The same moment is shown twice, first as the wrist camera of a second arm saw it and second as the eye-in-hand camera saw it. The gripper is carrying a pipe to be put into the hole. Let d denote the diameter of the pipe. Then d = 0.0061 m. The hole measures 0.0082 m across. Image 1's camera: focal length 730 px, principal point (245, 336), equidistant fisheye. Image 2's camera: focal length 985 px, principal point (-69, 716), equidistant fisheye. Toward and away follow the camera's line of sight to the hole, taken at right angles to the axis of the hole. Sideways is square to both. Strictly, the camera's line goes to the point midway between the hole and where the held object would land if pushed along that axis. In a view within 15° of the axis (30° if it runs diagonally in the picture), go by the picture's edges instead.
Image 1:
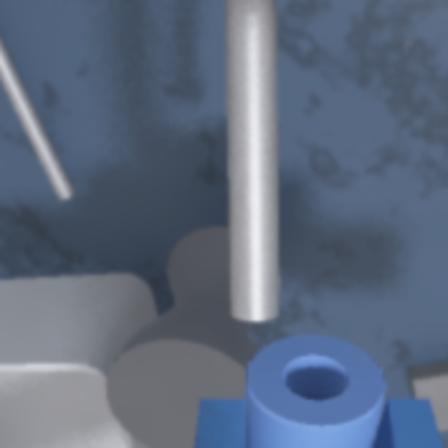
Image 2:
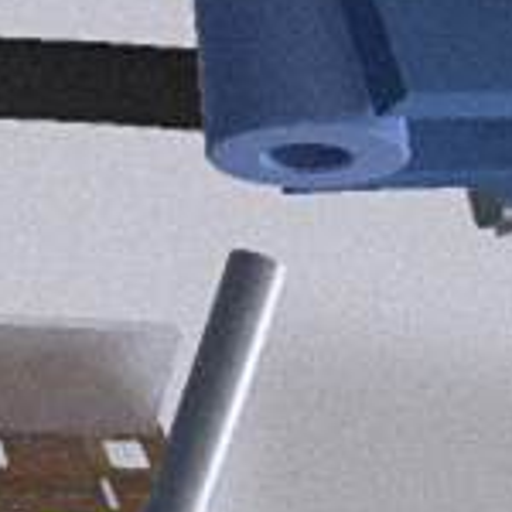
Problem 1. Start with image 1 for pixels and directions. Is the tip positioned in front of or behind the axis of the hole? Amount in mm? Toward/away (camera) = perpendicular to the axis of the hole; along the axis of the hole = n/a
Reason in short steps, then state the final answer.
Image 1: tip at (255, 313), hole at (316, 377)
Image 2: tip at (258, 262), hole at (307, 159)
Let g be the gap along the axis, d the offset away from image 1's camera, and s the offset to the right in image 1
s ≈ -8.6 mm
In image 1 it looks 7.2 mm out along the axis: 0.75 g + 0.66 d + 0.04 s = 7.2
In image 2 it looks 10.3 mm out along the axis: 0.94 g - 0.15 d - 0.29 s = 10.3
Solving: g = 8.6 mm, d = 1.7 mm
=> 1.7 mm behind
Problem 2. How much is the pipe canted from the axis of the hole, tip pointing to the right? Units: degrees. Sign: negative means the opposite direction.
4
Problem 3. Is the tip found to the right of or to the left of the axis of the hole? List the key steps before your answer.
Tip at (255, 313), hole at (316, 377)
Gap along the axis ≈ 8.5 mm
Pushed straight in, it lands at (253, 364)
Its miss has a component of 63.6 px to the left
Scale that way ≈ 7.42 px/mm
Offset = 63.6 / 7.42 = 8.6 mm
=> Left
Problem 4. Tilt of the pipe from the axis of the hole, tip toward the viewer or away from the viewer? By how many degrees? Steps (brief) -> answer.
If it were straight, the pipe would be seen about 53° from end-on
It's seen about 73° from end-on
Its tail end leans 73 - 53 = 20° away from the viewer, so its tip points toward the viewer
=> 20° toward
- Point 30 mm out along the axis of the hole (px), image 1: (337, 171)
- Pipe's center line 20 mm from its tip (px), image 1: (253, 156)
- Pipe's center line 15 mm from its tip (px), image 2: (212, 401)
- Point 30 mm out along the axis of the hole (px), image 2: (318, 479)
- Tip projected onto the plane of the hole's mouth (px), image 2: (254, 181)
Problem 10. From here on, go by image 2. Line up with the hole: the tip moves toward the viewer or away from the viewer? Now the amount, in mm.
7.0 mm toward
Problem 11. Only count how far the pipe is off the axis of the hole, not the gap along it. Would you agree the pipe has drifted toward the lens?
No
